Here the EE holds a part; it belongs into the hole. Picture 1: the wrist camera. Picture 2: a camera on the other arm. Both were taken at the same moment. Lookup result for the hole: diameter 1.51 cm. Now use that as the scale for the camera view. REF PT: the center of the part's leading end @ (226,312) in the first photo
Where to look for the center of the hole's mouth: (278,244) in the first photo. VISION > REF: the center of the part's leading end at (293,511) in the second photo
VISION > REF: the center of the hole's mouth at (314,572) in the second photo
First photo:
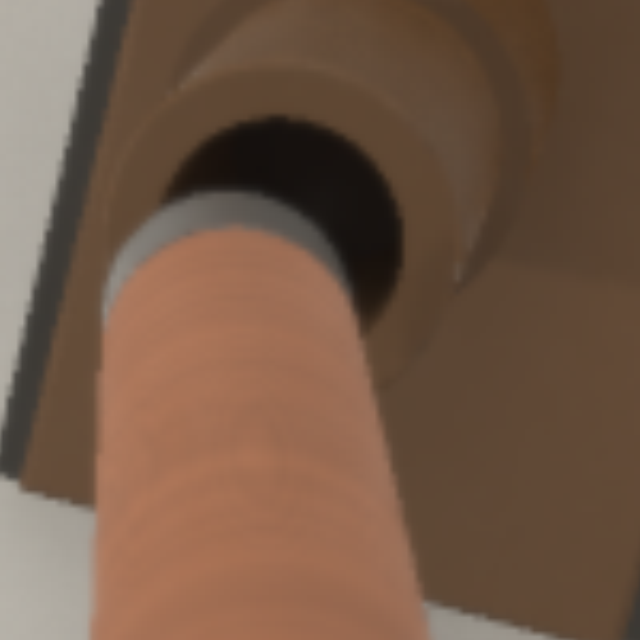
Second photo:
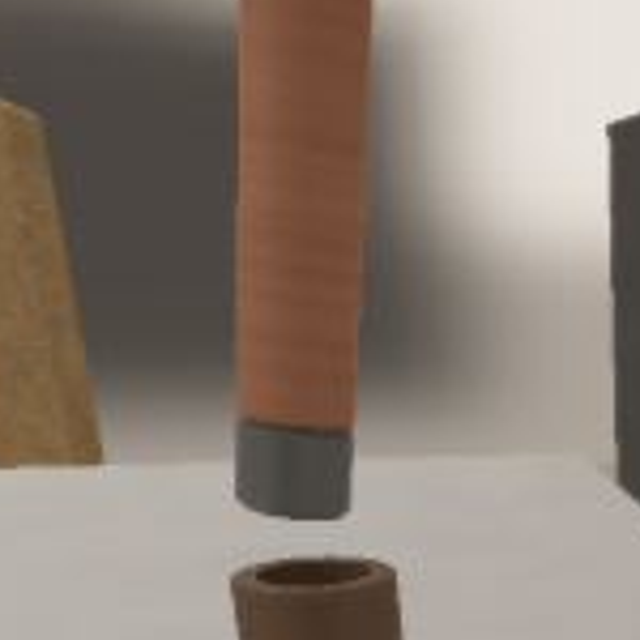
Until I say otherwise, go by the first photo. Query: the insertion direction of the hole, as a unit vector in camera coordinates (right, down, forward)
[0.15, -0.36, 0.92]
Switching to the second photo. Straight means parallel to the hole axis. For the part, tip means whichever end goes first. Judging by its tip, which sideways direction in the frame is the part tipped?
Left
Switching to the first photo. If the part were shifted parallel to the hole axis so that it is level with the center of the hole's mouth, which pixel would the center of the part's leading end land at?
(245,283)
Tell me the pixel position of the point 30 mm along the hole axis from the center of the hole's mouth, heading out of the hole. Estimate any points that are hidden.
(211,345)
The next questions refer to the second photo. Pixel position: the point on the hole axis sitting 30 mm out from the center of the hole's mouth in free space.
(283,336)
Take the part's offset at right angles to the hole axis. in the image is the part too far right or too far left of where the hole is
too far left
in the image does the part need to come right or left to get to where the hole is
right
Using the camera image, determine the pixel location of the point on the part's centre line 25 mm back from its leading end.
(299,307)
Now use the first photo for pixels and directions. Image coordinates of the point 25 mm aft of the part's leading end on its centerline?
(236,416)
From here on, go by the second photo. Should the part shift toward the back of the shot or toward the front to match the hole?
Toward the back
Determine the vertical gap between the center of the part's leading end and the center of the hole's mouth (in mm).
8.9
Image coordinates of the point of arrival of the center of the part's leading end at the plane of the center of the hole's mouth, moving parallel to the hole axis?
(302,578)
